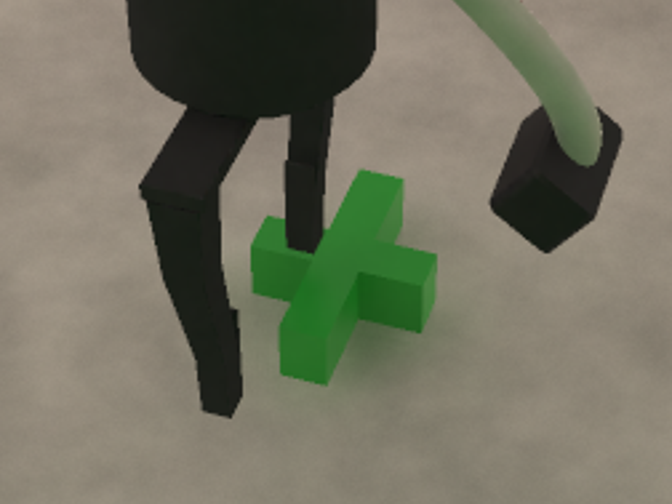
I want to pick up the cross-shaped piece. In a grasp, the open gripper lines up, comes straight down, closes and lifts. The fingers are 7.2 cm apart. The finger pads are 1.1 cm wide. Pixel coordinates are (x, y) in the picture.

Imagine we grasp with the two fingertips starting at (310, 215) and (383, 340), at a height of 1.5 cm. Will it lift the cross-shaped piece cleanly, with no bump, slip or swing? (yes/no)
yes
